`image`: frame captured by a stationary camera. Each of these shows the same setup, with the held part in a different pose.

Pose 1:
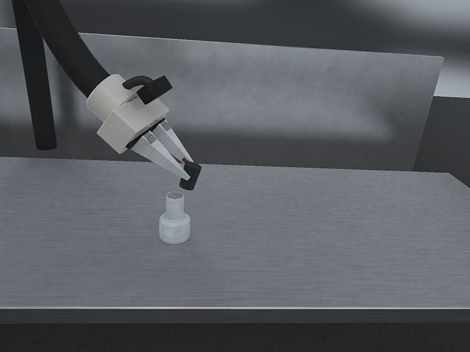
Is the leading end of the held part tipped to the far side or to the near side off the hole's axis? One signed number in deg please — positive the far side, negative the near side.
-3
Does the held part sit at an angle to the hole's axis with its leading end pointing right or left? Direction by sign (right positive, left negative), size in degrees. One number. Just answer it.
-16
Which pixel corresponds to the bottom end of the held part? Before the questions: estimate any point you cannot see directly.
(186, 186)
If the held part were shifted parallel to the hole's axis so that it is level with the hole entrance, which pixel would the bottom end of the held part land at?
(186, 196)

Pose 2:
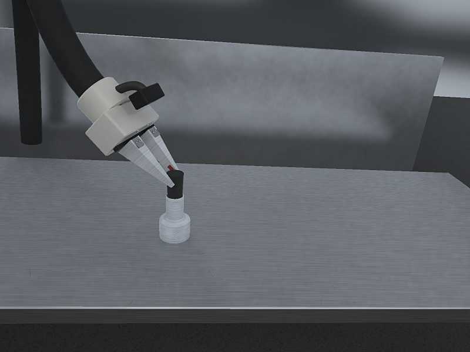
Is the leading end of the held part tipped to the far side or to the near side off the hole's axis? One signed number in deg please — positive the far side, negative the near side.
0
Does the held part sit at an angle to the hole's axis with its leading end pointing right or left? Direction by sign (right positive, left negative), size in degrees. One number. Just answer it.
0
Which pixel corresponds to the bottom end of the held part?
(174, 194)
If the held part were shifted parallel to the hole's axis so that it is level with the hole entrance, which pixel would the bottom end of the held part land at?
(174, 195)

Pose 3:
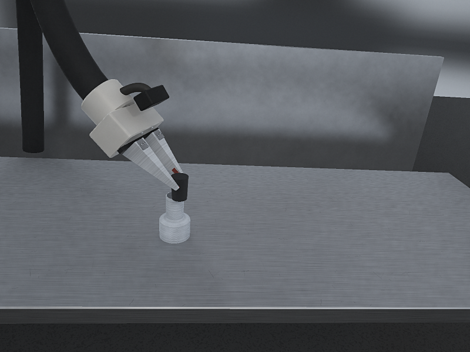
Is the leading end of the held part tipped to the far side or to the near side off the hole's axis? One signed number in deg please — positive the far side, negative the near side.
-2
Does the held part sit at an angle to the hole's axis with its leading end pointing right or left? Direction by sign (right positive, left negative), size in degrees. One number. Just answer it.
0
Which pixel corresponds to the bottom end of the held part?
(179, 198)
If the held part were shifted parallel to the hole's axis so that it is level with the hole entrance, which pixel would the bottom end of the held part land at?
(179, 198)

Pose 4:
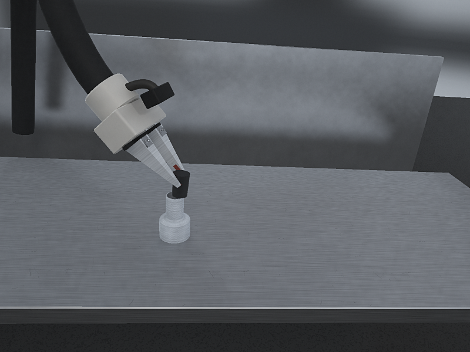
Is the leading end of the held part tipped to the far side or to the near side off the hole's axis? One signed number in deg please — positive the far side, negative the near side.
-3
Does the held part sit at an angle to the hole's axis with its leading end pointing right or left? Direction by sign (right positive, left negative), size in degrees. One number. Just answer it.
-3
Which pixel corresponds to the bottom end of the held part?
(179, 195)
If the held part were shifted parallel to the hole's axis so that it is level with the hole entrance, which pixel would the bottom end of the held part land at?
(179, 196)

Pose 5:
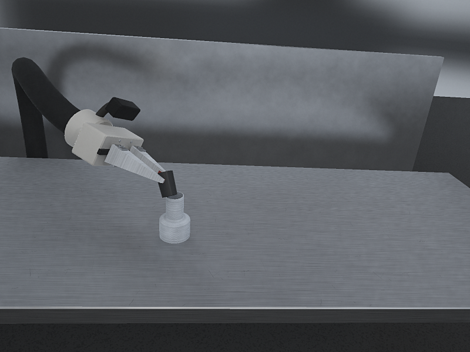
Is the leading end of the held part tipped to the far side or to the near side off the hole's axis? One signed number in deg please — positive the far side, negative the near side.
-30
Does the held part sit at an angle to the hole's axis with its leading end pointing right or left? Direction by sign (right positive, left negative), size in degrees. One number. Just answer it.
14
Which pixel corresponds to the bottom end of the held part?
(169, 196)
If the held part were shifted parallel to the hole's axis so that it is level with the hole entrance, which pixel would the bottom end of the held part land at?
(169, 199)

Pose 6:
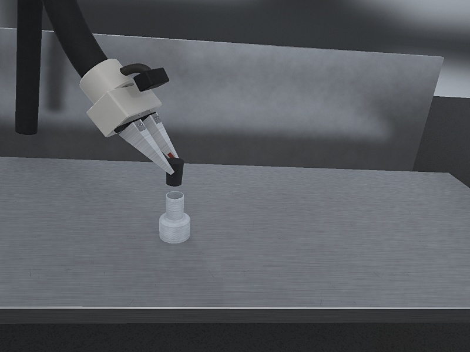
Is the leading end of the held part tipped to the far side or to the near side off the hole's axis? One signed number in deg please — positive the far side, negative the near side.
-2
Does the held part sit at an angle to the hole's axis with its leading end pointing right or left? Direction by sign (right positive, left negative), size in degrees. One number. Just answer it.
-3
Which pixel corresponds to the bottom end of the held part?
(173, 183)
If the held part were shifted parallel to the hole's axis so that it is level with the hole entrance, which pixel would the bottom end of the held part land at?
(173, 196)

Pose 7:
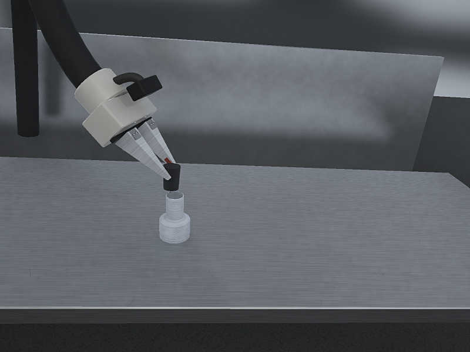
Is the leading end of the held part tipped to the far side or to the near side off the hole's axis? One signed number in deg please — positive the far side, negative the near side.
-4
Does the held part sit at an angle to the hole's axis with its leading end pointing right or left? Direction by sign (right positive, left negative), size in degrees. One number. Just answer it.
-2
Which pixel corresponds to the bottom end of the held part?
(171, 188)
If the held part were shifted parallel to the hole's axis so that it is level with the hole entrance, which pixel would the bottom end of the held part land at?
(171, 194)

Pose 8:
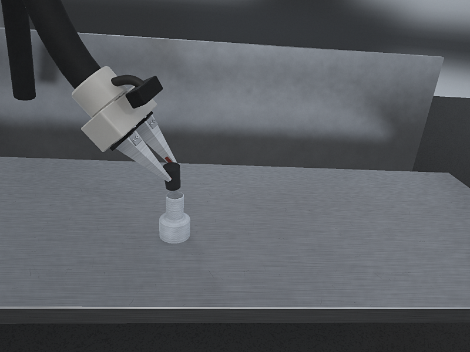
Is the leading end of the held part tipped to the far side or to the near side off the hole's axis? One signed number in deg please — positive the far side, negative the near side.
9
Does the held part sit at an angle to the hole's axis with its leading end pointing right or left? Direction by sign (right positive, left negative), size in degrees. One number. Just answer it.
5
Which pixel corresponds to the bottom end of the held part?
(173, 186)
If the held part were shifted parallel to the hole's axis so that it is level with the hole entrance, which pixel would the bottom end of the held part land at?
(173, 192)
